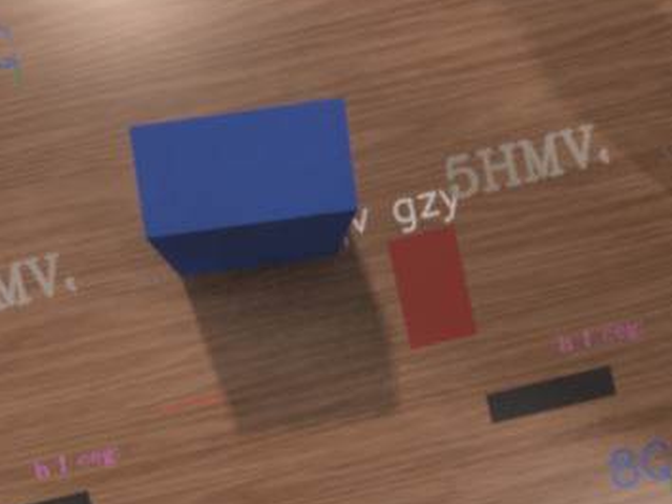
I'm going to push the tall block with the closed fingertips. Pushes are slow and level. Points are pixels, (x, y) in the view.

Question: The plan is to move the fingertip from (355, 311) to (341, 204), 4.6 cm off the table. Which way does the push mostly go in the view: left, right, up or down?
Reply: up

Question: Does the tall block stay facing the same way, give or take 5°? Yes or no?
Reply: No
